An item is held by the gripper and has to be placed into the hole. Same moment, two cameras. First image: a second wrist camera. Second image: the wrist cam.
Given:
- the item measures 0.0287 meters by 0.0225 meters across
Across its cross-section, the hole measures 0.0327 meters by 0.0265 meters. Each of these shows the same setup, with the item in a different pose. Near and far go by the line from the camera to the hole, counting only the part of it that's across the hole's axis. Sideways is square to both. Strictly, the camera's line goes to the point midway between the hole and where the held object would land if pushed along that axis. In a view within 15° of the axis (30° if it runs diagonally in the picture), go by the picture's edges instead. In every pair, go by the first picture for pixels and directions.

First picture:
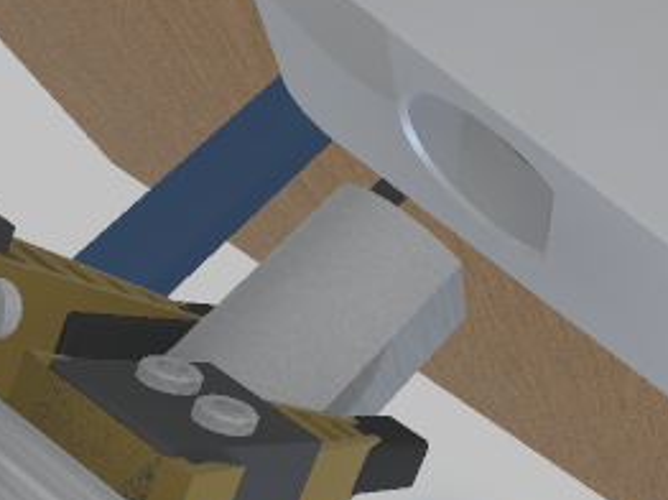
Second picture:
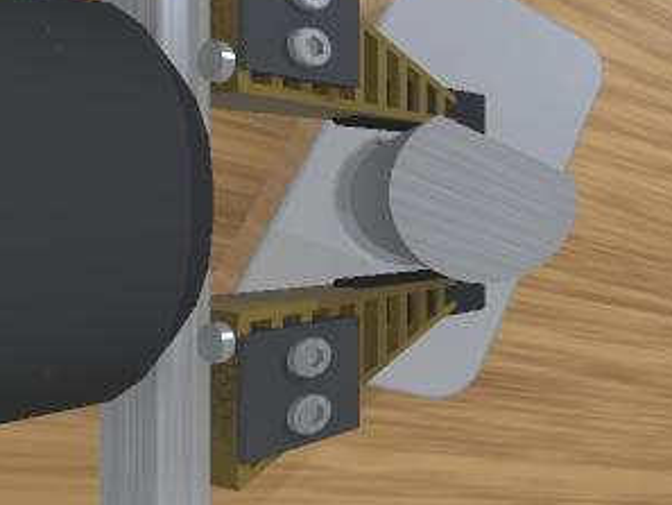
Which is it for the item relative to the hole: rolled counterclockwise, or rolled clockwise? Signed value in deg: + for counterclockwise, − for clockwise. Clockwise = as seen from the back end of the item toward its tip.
0

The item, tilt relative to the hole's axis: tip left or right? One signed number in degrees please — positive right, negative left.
0

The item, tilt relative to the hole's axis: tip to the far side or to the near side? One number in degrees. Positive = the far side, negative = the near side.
0
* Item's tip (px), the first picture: (419,257)

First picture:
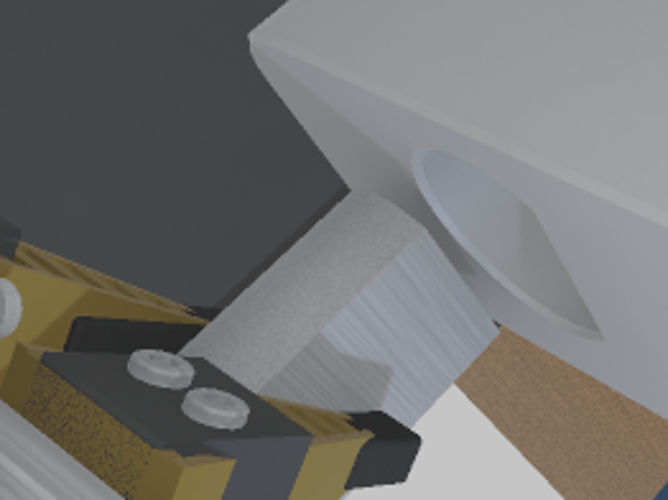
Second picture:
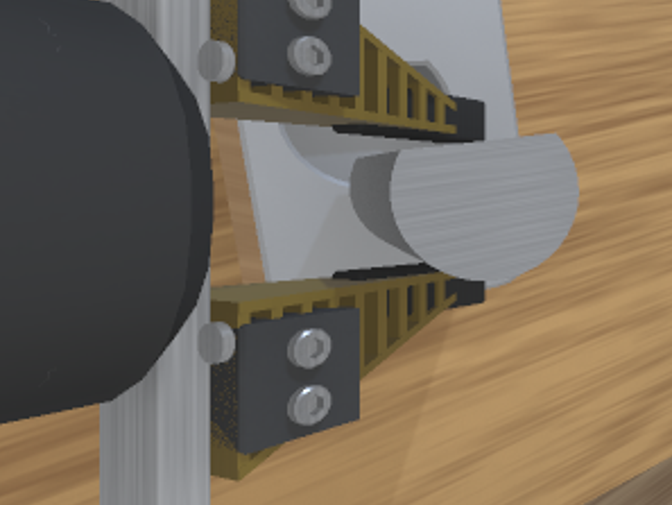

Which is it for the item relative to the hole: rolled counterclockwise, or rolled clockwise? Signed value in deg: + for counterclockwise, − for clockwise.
2

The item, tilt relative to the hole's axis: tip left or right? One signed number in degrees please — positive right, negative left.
0

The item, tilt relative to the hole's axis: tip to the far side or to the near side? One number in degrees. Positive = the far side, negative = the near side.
0

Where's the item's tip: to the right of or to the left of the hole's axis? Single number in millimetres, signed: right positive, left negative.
-6.8
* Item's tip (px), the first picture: (429,263)

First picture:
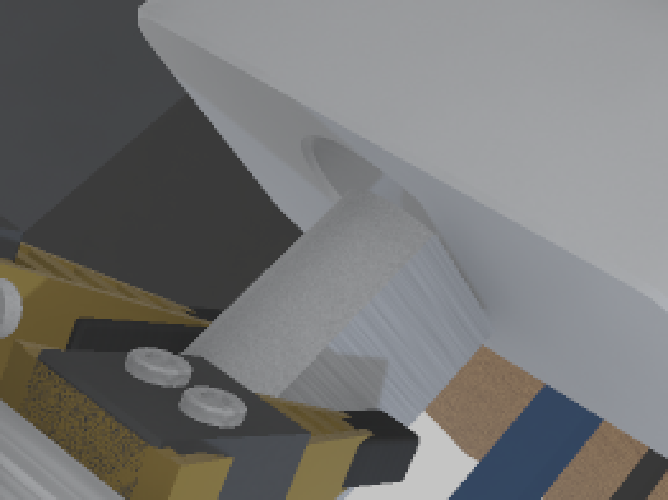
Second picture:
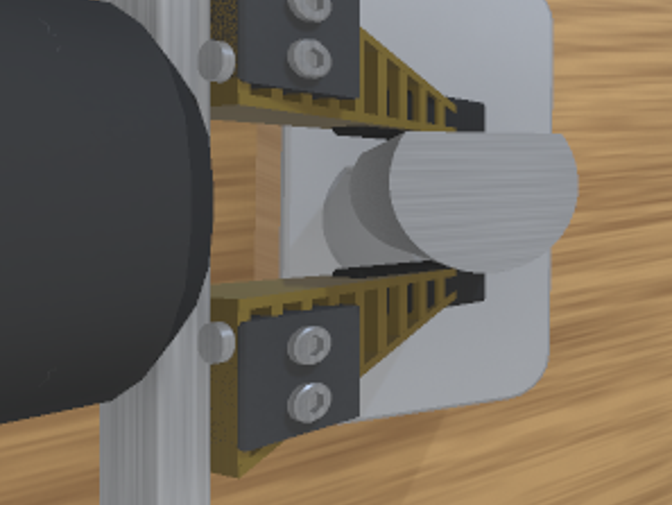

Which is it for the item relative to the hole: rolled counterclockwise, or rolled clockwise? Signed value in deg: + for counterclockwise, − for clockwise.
3

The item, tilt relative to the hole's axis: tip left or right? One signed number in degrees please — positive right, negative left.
0

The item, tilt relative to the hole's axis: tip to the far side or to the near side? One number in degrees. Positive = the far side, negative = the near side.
0

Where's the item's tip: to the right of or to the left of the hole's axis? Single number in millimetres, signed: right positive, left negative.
6.2
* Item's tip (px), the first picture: (427,262)

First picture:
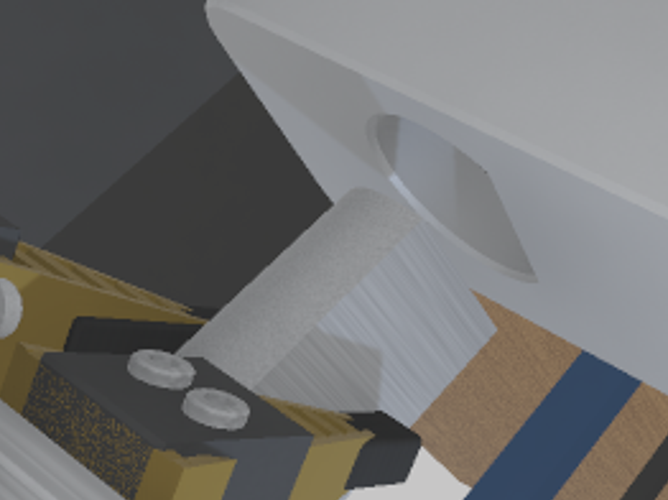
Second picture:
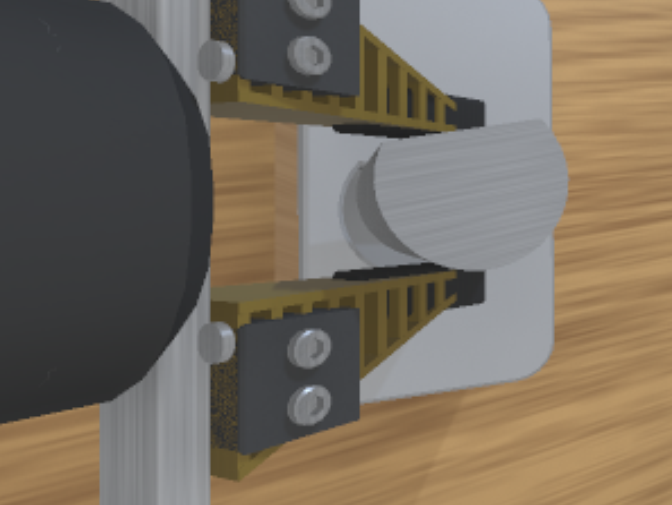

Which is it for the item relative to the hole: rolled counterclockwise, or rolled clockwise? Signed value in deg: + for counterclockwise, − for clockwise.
12

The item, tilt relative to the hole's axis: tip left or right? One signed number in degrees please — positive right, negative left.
2

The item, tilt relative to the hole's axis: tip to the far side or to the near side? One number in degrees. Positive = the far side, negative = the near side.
2

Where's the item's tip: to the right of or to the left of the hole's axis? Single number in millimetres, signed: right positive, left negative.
2.1
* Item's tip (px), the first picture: (425,263)

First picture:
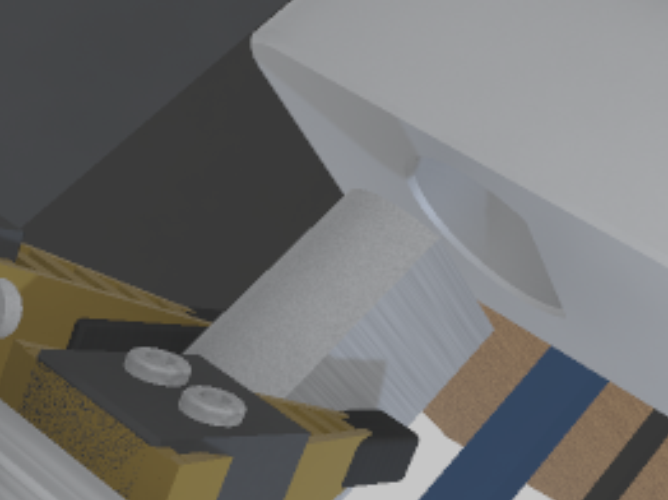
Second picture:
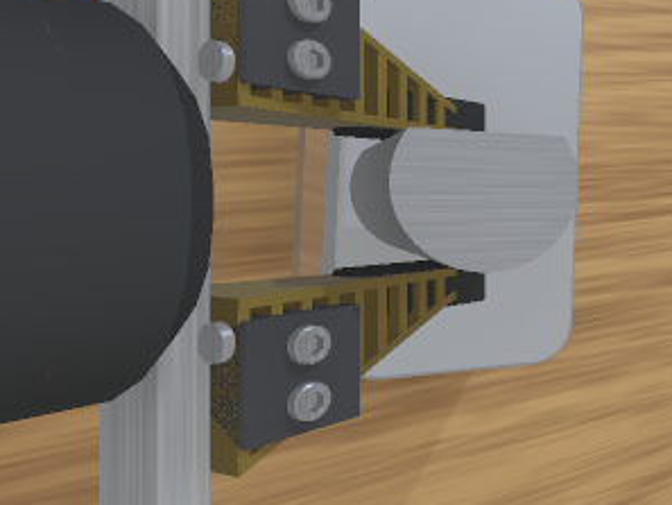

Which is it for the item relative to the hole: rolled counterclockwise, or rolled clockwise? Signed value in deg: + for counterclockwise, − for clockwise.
2

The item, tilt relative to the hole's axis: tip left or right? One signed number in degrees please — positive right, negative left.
0

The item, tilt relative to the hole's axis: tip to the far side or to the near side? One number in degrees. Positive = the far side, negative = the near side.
0

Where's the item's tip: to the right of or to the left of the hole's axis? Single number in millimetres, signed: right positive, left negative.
-4.8
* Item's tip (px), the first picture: (428,263)
